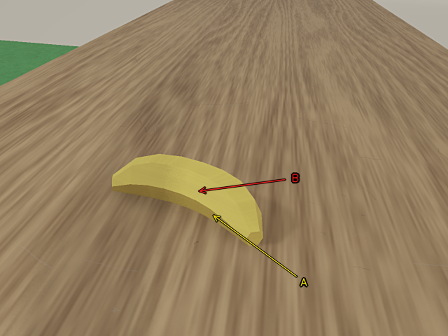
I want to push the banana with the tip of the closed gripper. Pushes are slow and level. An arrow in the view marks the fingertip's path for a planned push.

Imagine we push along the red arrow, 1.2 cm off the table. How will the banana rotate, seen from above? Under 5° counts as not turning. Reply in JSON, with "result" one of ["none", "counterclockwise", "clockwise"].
{"result": "clockwise"}
